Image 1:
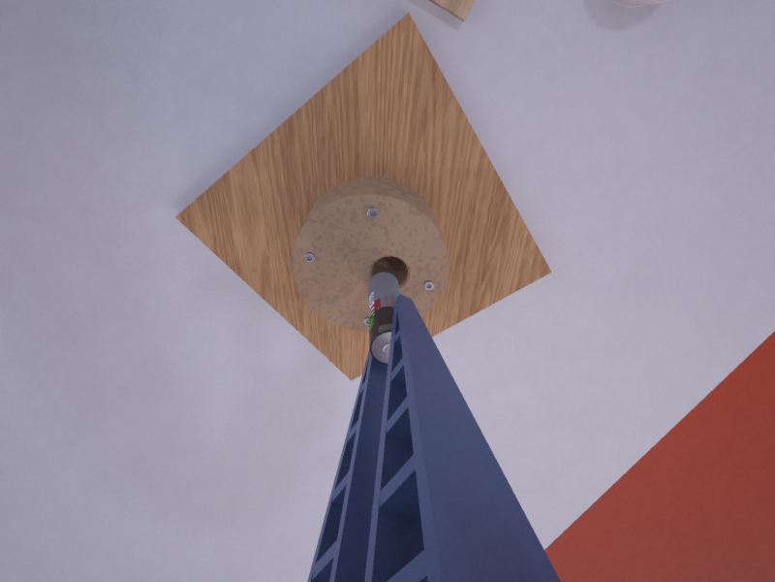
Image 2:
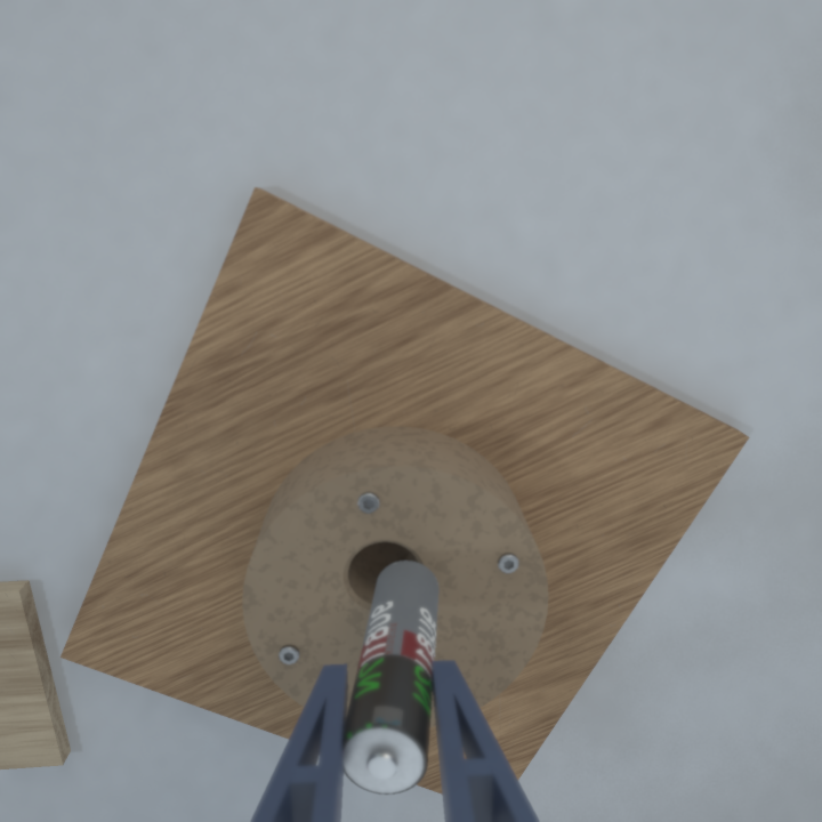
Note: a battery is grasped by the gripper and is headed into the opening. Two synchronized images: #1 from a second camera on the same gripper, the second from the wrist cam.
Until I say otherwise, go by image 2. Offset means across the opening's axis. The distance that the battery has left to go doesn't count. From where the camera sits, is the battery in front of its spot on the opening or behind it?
behind

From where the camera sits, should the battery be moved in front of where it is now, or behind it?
in front

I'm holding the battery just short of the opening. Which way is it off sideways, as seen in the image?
Right.

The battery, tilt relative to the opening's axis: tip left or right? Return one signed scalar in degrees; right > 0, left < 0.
+7

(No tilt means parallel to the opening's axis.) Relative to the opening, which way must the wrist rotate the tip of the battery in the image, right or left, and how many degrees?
Left, 7 degrees
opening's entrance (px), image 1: (389, 273)
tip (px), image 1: (383, 286)
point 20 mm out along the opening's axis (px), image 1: (390, 297)
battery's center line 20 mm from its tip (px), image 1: (385, 306)
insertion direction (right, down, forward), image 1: [-0.01, -0.53, 0.85]
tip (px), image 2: (407, 587)
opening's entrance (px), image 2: (384, 576)
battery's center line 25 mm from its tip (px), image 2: (397, 658)
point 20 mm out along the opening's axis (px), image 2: (385, 629)
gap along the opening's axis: 3.8 mm
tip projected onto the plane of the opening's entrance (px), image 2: (407, 578)
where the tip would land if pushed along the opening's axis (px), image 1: (383, 281)
